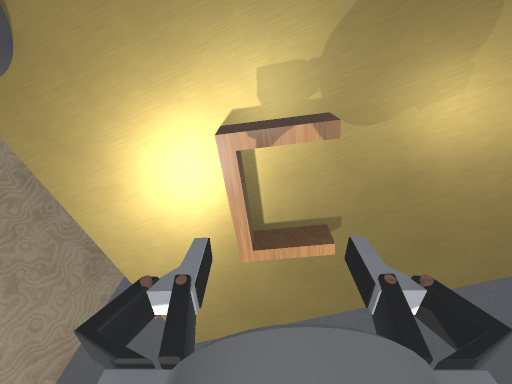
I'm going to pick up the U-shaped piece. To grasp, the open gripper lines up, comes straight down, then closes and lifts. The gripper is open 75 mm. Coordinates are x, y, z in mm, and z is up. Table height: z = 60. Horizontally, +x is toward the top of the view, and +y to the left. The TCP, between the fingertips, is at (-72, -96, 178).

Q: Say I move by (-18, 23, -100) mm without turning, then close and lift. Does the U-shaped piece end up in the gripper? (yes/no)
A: yes
